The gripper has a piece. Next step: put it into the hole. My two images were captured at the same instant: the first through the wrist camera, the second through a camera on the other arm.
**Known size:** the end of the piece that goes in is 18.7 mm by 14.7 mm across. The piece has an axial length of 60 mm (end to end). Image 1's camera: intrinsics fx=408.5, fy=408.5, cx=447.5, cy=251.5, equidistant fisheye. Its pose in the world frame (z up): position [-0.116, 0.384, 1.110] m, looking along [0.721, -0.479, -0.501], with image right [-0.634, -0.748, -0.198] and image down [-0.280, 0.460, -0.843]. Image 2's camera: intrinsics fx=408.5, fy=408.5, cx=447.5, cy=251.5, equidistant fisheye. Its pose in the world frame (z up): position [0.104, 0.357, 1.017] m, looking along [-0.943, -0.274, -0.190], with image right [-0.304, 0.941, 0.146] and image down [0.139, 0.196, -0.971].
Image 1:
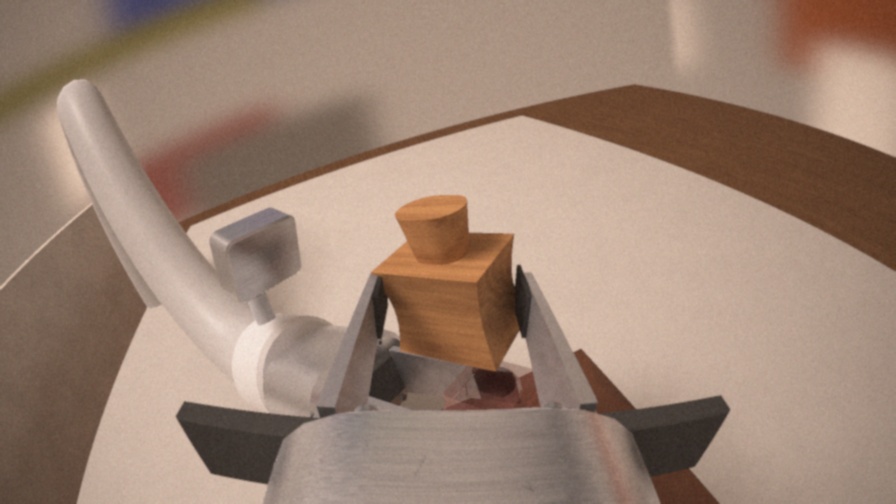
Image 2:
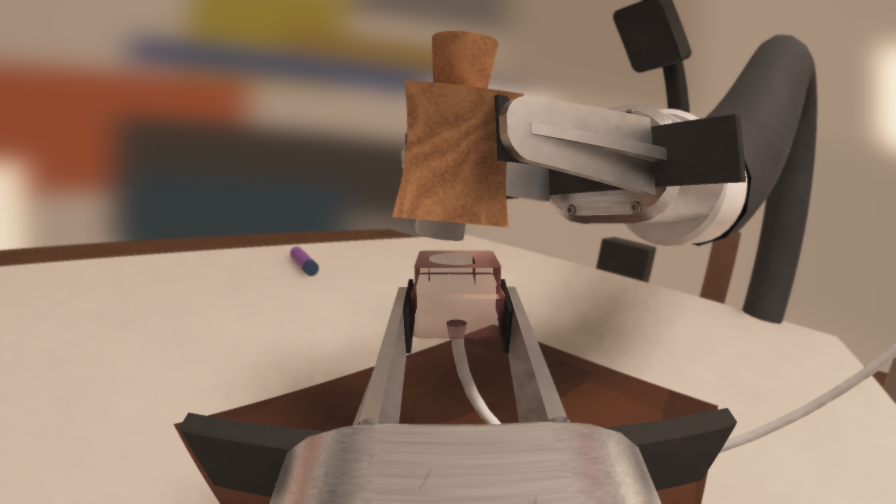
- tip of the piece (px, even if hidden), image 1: (468, 349)
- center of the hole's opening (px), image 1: (490, 382)
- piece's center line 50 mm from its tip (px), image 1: (437, 235)
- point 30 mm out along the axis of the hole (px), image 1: (485, 319)
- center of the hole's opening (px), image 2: (457, 258)
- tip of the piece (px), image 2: (444, 233)
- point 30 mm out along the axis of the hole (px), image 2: (457, 171)
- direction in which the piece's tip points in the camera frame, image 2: [-0.10, 0.96, 0.25]
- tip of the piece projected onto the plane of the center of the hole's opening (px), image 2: (444, 266)
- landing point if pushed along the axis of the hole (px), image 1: (470, 369)
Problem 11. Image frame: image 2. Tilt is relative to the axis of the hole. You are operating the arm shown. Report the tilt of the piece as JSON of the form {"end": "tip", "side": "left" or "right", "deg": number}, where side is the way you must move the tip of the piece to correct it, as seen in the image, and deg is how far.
{"end": "tip", "side": "right", "deg": 6}
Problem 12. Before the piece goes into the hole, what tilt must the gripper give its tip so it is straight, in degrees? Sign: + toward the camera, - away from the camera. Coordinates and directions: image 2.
+3°
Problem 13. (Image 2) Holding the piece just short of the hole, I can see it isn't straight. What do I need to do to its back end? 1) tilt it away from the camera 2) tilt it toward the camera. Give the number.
1
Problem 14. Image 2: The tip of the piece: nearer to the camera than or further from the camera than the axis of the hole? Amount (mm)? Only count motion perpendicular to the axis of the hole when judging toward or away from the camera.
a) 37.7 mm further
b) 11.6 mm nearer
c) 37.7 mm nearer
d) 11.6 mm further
b
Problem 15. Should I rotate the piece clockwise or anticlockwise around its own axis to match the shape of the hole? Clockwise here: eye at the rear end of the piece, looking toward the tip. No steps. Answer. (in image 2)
clockwise
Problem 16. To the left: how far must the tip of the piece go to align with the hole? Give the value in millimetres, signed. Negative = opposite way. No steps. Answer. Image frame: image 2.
-4.1
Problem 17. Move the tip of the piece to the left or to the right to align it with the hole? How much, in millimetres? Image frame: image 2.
right, 4.1 mm
